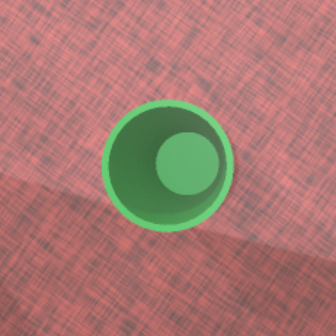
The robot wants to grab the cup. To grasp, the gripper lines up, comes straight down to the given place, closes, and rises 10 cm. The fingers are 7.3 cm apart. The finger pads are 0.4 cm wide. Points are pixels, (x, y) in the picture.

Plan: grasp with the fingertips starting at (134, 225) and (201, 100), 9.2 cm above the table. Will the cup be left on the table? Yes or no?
No
